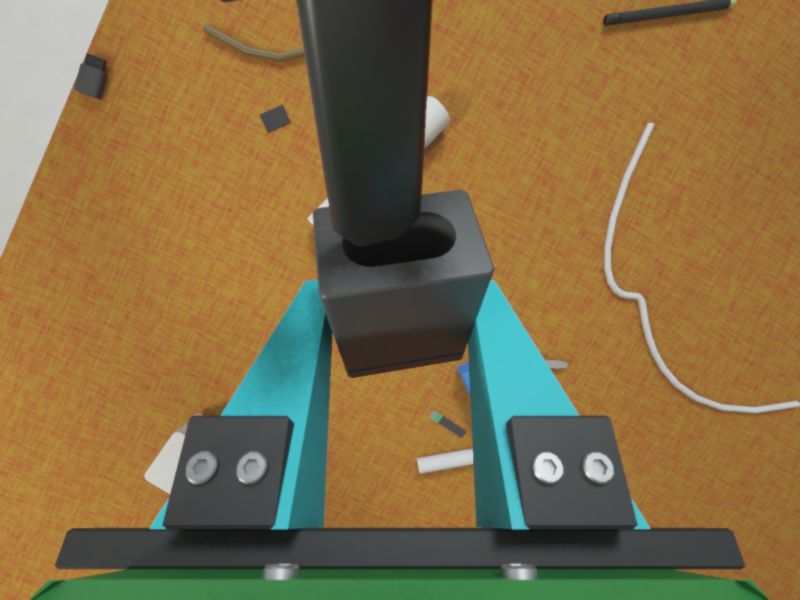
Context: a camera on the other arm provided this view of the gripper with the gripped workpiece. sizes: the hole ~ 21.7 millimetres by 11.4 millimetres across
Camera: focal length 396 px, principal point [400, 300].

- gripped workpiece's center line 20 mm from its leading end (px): [372, 130]

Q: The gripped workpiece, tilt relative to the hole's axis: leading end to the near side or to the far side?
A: near side
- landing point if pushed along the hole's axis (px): [378, 240]

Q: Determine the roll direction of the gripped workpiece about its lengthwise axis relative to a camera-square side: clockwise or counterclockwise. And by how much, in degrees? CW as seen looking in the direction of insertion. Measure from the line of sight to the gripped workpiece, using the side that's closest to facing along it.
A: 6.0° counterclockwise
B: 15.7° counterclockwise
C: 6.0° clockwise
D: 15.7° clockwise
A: B
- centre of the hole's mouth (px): [399, 238]
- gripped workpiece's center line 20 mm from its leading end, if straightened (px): [370, 145]
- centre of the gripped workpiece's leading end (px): [377, 236]
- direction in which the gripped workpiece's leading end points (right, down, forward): [-0.01, 0.65, 0.76]
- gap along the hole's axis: 1 mm

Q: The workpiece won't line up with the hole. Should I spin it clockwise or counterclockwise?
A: Spin it 9.7° clockwise.

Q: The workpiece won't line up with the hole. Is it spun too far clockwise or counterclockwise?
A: It's spun 9.7° too far counterclockwise.
